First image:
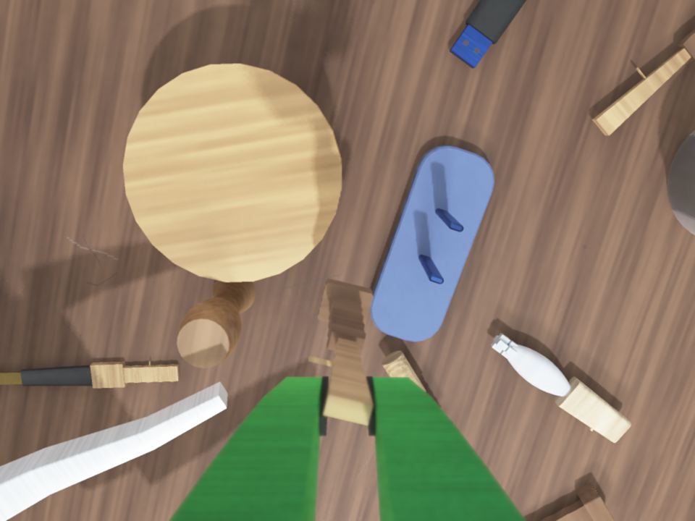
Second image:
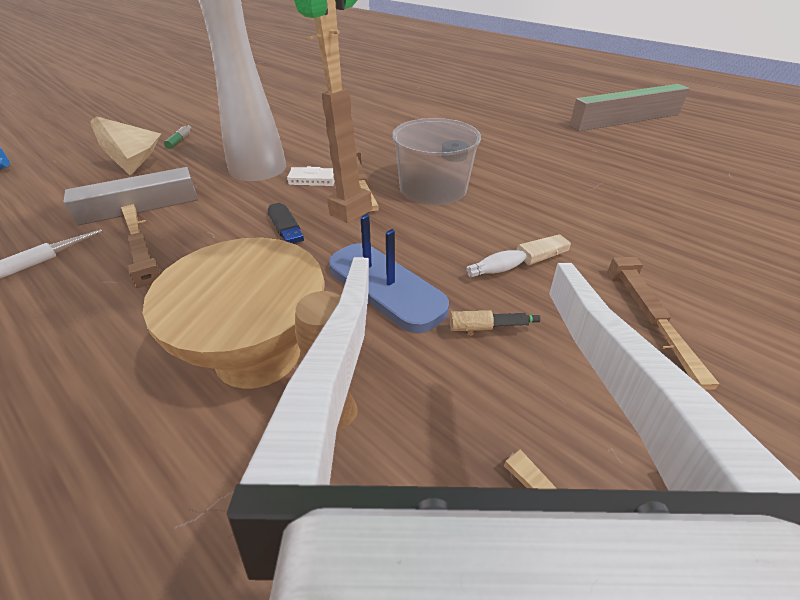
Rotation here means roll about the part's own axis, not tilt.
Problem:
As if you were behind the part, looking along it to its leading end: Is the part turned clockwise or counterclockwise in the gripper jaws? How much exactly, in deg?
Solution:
Clockwise, 14 degrees
